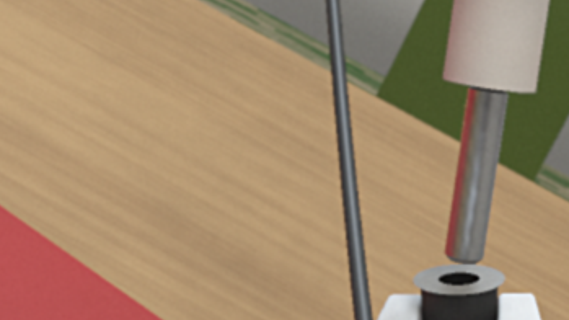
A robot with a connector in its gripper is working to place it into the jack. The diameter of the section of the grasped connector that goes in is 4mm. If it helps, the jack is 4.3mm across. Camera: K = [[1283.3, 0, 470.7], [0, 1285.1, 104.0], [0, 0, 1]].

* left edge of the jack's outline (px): x=438, y=279

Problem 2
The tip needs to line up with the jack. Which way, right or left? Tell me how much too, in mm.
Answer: 0 mm
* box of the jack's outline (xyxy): [438, 272, 479, 286]

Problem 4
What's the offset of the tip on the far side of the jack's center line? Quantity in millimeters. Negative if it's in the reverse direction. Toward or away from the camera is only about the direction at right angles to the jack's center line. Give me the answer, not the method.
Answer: -2

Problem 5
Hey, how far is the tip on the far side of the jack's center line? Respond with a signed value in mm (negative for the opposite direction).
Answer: -2
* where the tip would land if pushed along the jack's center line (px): x=463, y=285
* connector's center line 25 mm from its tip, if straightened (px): x=457, y=14
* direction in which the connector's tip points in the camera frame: [-0.14, 0.99, 0.09]

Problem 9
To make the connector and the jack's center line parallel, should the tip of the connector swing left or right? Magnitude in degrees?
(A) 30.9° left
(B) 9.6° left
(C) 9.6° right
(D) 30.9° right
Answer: C

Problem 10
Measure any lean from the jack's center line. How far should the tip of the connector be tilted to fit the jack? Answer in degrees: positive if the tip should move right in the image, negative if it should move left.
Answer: +9.6°
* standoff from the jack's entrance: 3 mm
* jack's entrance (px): x=459, y=279
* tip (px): x=462, y=261
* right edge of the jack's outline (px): x=479, y=278
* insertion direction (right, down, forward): [0.02, 0.98, 0.19]
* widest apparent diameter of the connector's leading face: 28 px
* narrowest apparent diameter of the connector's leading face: 6 px
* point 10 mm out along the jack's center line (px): x=456, y=184

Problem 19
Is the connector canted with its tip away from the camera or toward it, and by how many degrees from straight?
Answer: Tip toward the camera, 5.9°
